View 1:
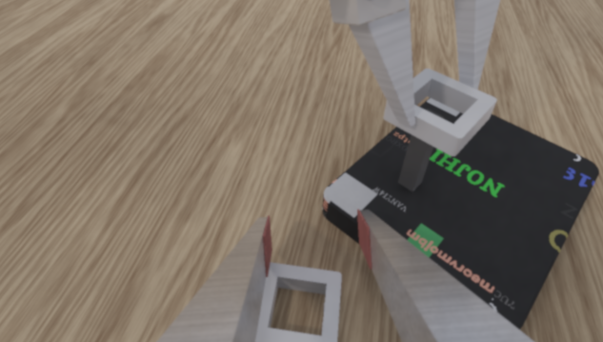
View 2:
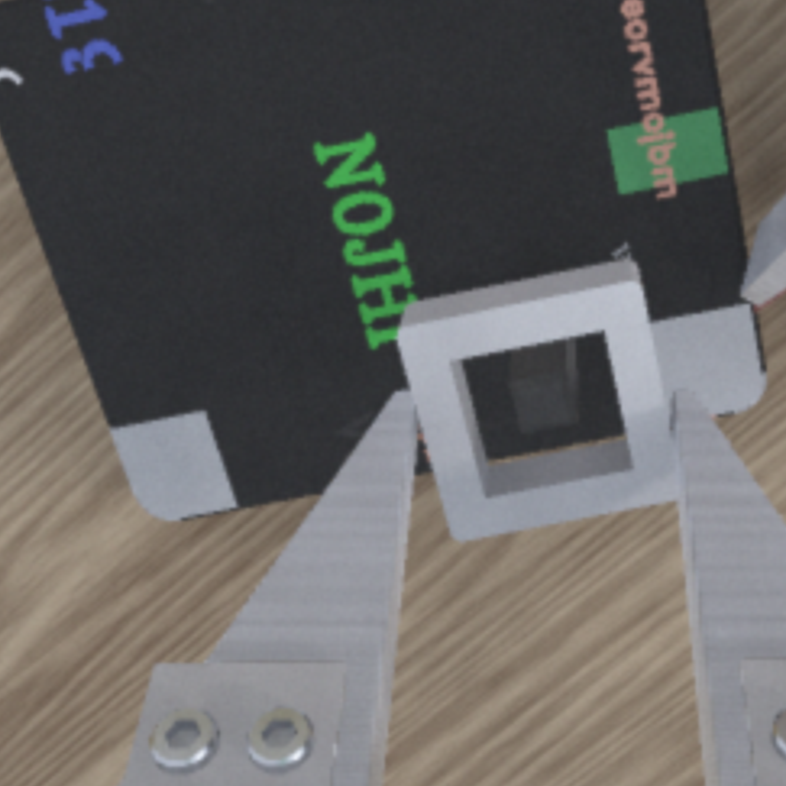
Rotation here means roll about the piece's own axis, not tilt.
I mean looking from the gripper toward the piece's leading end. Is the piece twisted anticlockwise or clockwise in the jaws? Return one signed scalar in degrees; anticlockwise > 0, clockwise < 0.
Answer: +12
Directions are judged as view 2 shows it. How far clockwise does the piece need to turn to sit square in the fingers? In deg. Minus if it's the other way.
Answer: +12
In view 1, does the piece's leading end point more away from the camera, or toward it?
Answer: Away
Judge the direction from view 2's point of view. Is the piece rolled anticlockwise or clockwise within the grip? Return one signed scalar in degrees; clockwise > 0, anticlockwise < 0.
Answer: -12
